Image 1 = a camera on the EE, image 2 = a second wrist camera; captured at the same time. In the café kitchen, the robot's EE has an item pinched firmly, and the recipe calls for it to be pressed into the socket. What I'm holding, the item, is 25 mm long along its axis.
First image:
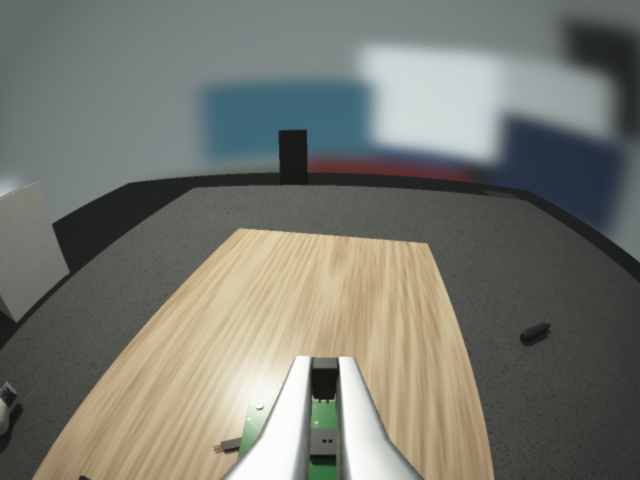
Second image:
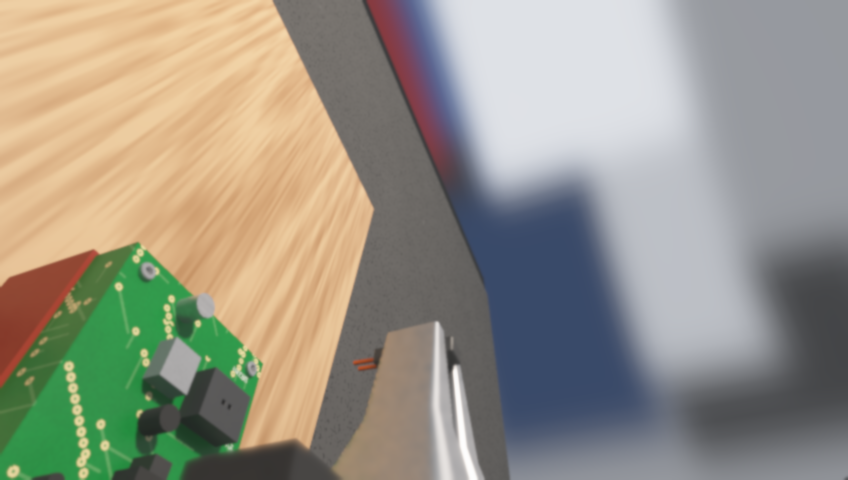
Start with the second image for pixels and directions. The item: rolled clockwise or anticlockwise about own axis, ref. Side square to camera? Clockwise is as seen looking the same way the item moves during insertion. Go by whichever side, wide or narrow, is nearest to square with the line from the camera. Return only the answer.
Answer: Clockwise

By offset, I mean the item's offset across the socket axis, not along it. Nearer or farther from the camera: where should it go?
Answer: farther

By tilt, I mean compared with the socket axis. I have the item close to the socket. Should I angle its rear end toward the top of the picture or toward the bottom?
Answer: Top

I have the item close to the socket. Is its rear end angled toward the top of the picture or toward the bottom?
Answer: Bottom

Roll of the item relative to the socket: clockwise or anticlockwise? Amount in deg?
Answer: 0.0 deg

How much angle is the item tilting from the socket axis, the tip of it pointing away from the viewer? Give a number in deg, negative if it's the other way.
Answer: 2.6
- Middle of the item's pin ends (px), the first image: (323,402)
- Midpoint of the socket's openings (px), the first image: (327,441)
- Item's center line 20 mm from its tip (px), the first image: (324,372)
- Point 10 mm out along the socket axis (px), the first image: (328,433)
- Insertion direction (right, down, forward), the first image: [-0.01, 0.89, 0.45]
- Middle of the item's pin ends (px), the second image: (356,366)
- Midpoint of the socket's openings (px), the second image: (226,404)
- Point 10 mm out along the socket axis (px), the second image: (260,397)
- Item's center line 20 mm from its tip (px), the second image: (435,353)
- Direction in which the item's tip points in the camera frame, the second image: [-0.93, 0.21, 0.29]
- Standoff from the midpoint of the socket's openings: 37.4 mm
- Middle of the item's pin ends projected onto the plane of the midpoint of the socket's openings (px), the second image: (222,396)
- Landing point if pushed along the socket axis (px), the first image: (322,438)
